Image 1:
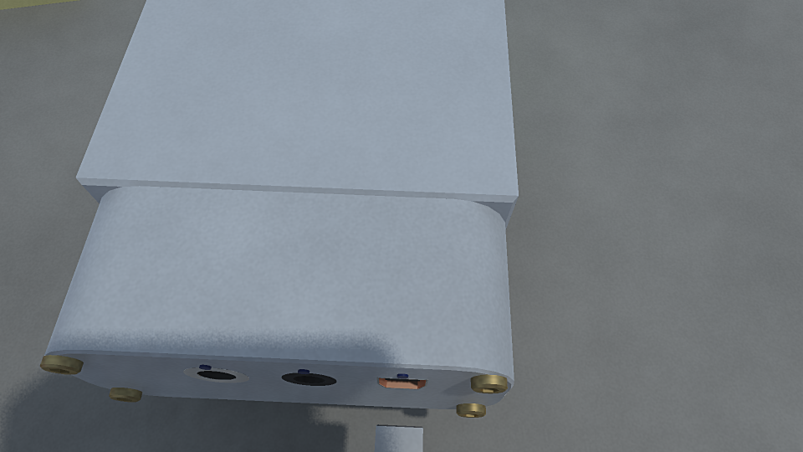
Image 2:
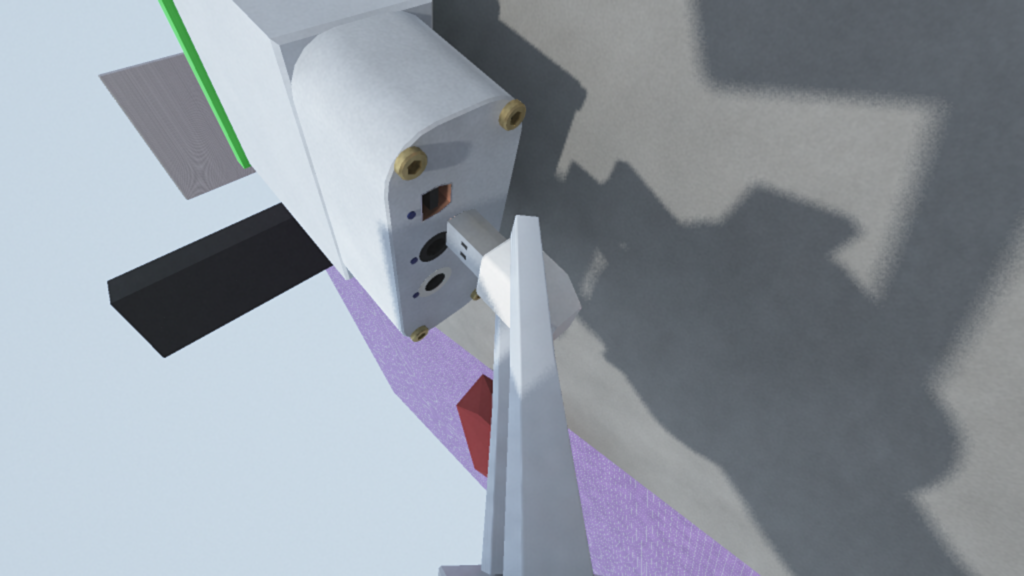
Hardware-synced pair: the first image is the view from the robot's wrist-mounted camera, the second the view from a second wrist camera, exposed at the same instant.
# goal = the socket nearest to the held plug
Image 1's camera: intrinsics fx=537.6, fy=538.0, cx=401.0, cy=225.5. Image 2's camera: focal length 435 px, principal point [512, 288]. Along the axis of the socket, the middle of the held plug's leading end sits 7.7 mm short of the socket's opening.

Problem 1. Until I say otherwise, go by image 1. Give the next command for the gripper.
It's lined up and straight, so slide it straight in.
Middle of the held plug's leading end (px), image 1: [399, 428]
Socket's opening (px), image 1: [402, 383]
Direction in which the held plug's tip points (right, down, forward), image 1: [0.04, -0.88, 0.47]
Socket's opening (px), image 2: [436, 200]
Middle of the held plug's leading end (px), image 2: [459, 224]
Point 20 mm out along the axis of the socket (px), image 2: [498, 263]
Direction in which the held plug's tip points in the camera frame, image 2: [-0.68, -0.68, 0.28]
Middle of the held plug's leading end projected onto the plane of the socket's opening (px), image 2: [436, 201]
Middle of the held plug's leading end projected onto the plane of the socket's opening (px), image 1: [401, 383]
